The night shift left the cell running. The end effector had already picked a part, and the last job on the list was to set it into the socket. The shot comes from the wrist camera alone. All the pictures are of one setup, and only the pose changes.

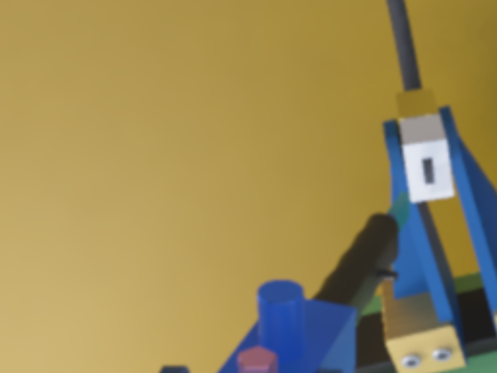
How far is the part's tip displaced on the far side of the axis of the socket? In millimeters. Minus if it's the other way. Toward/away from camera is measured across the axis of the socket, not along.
4.3

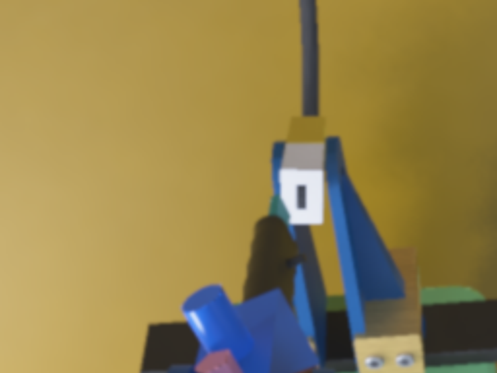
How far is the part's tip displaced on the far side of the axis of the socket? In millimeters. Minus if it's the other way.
-1.6
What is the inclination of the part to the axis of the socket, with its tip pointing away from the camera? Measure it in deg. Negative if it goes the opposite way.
-0.9

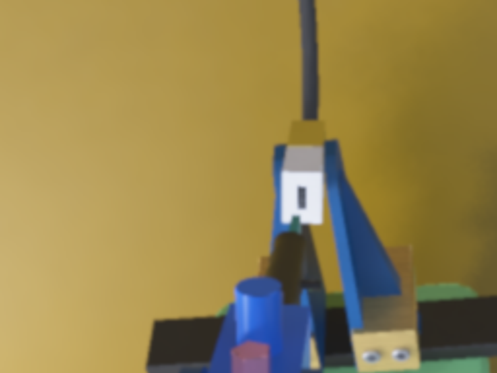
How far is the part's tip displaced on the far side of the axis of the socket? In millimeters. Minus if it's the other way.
-1.9
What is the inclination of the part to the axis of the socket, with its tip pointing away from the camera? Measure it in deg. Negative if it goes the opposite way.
2.6

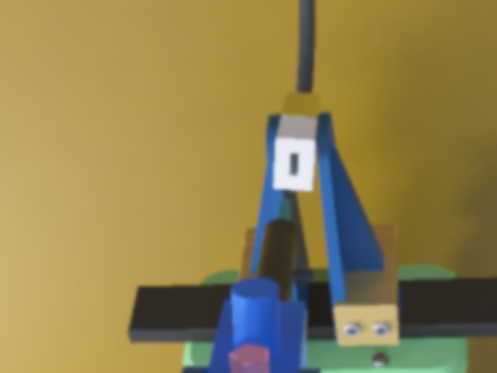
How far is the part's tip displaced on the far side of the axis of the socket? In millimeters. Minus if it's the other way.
-0.1
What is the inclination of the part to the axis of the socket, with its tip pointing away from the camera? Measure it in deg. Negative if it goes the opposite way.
0.0

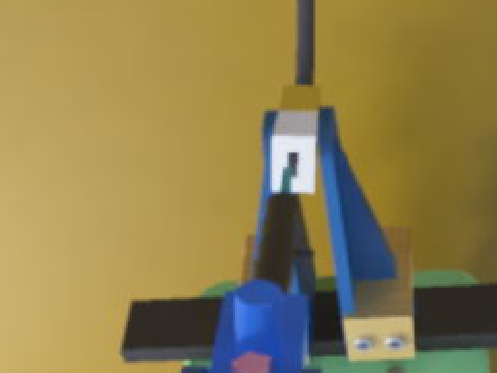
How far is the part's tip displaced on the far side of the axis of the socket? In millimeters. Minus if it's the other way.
1.1
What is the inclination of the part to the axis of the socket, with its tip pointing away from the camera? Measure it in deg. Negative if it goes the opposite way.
-6.2

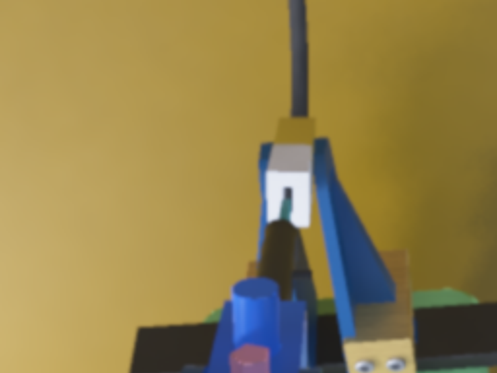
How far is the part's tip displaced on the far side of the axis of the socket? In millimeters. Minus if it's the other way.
0.0
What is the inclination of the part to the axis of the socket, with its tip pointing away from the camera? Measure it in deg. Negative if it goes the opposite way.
0.0
